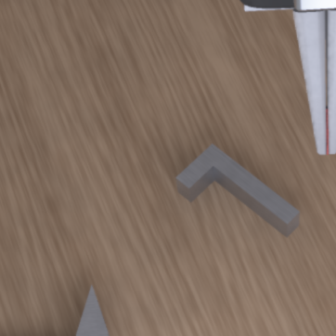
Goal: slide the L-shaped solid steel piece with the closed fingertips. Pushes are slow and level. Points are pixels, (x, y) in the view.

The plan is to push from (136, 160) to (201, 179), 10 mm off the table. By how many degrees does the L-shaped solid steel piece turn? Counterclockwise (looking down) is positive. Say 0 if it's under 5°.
0
